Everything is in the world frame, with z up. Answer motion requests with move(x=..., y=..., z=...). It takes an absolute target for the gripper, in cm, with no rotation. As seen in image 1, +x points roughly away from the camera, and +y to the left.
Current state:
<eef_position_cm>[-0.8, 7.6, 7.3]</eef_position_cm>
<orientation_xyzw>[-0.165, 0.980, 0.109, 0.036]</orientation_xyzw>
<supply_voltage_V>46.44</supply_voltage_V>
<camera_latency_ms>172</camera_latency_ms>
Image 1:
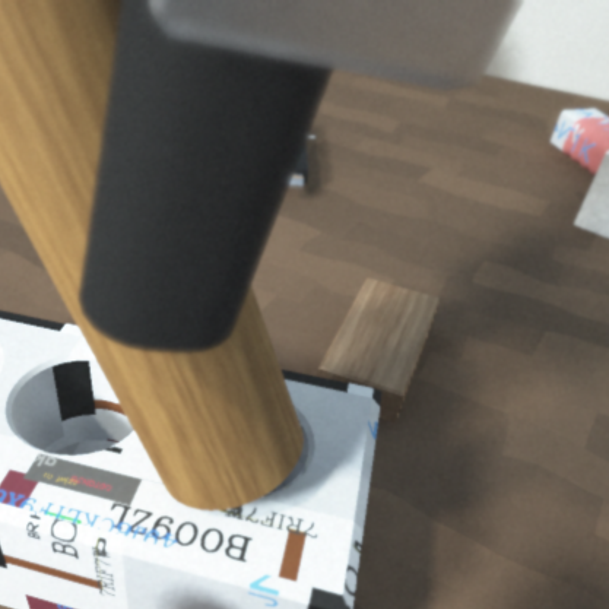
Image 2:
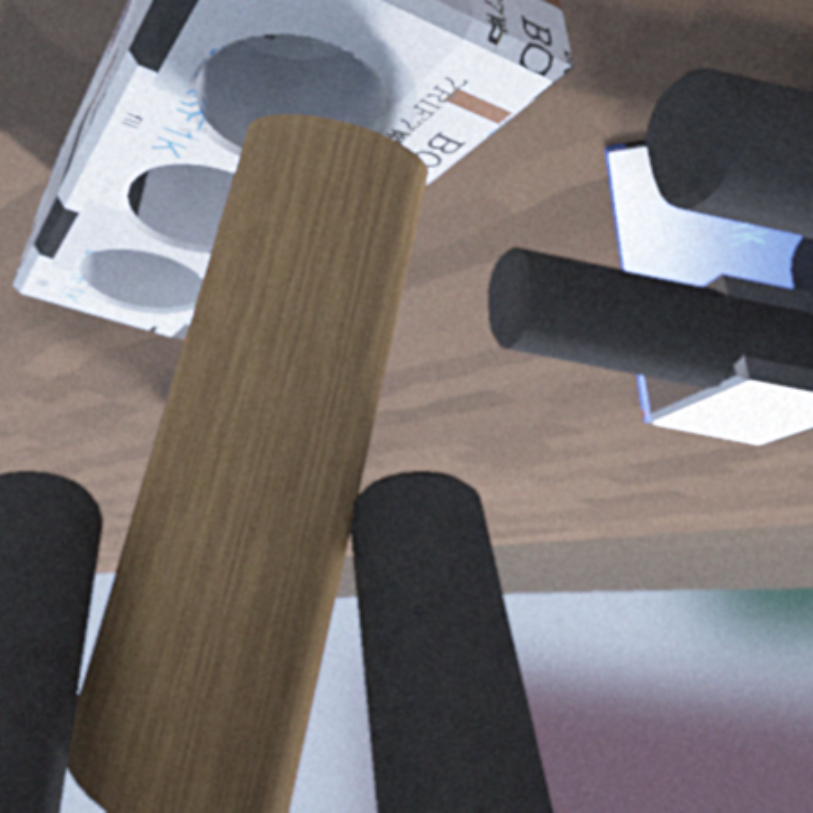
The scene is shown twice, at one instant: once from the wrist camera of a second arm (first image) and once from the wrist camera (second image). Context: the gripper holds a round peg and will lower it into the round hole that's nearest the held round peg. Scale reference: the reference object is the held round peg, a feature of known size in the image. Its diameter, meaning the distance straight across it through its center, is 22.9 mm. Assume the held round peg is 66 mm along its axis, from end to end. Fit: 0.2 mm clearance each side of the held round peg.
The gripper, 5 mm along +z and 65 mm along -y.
move(x=-0.8, y=1.1, z=7.8)
